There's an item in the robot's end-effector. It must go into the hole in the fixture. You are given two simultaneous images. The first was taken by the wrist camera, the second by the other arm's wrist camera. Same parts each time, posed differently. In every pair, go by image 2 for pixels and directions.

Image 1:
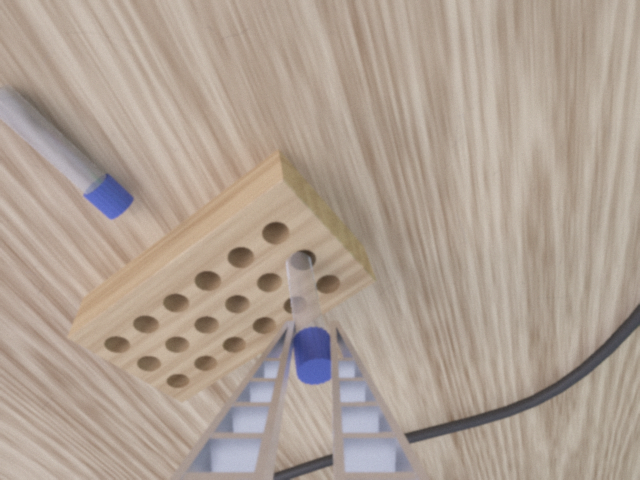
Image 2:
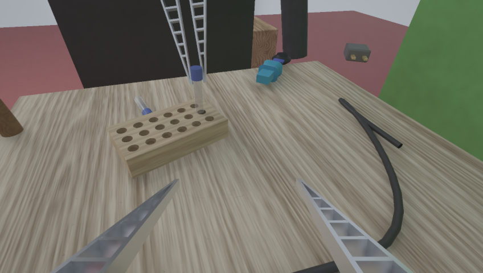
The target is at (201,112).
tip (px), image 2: (199,111)
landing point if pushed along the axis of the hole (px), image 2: (199,112)
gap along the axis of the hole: 0 mm

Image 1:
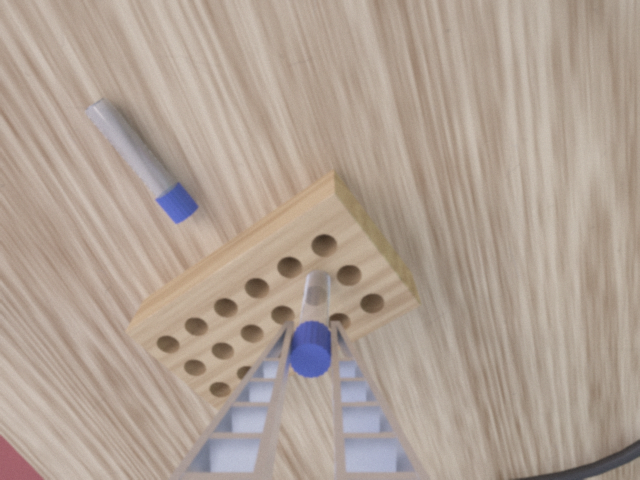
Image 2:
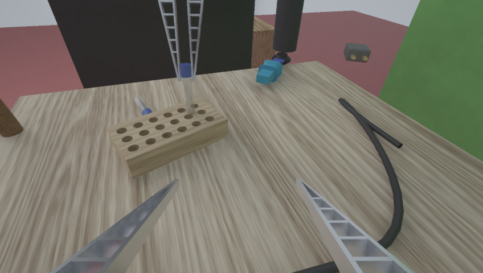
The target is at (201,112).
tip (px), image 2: (190,111)
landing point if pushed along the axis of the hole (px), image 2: (190,112)
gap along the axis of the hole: 2 mm

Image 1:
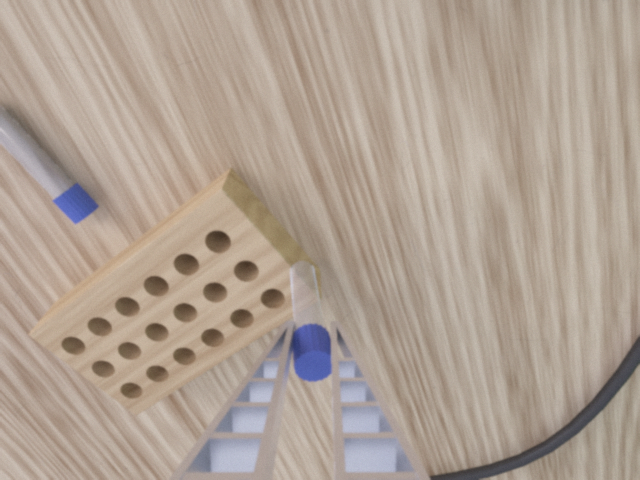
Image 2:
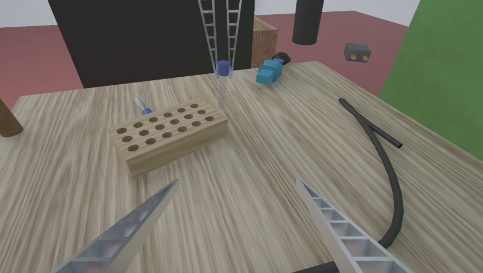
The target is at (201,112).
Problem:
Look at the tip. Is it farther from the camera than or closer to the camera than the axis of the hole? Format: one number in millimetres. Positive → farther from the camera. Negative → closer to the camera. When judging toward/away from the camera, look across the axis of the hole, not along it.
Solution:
1
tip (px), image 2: (221,106)
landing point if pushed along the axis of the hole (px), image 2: (221,110)
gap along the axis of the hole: 5 mm

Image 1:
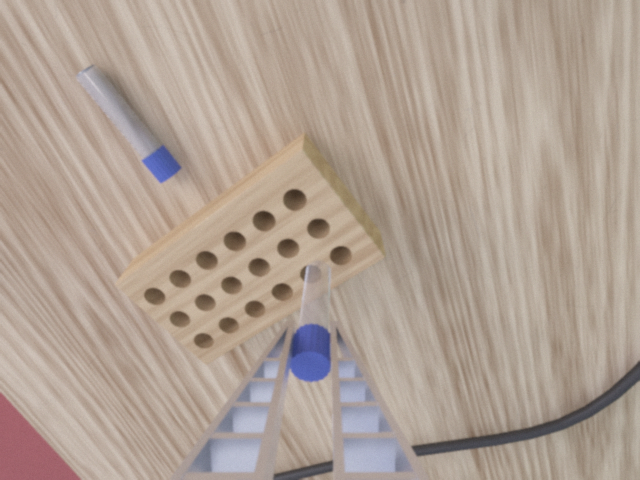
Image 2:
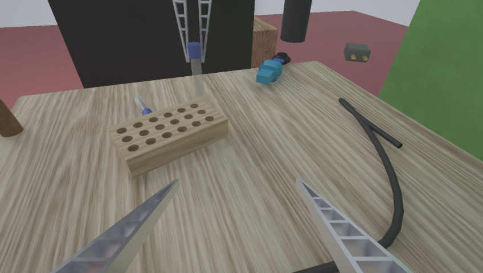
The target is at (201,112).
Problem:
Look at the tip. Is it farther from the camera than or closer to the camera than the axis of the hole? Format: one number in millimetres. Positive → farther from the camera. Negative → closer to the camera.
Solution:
-5
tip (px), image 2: (199,94)
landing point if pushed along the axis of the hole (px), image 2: (201,114)
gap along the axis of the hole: 25 mm

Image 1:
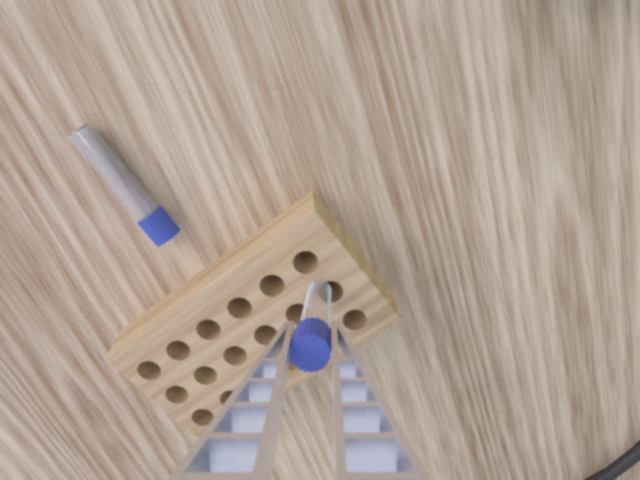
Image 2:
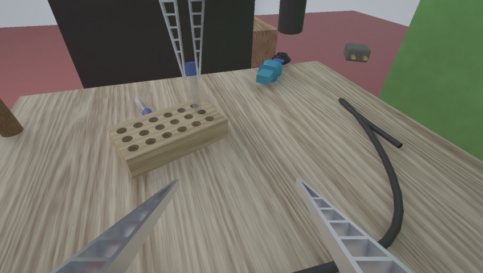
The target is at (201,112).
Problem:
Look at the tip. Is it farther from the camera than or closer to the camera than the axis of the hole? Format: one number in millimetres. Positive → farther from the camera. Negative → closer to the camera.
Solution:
2
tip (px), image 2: (197,109)
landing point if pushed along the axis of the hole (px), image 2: (197,111)
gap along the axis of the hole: 2 mm

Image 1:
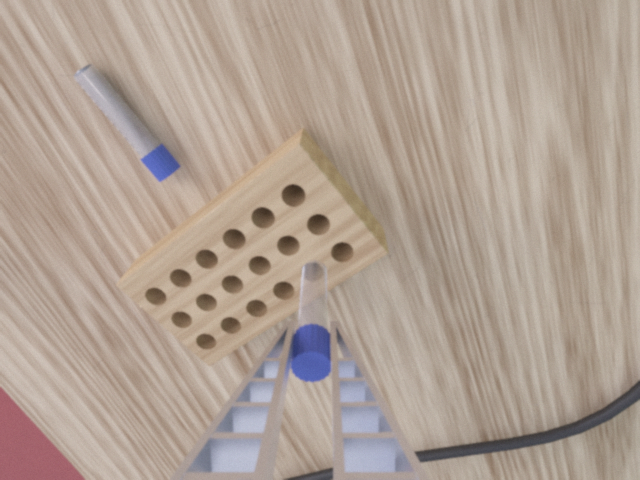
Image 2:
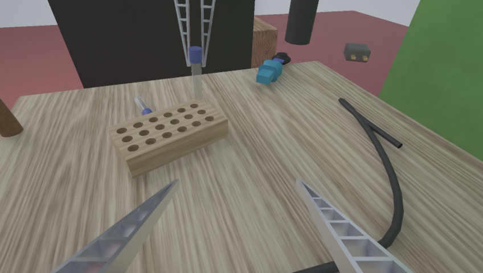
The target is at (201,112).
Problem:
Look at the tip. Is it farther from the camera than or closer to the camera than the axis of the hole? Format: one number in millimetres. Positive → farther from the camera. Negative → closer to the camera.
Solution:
-8
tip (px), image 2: (198,98)
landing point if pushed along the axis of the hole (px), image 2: (200,116)
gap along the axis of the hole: 23 mm
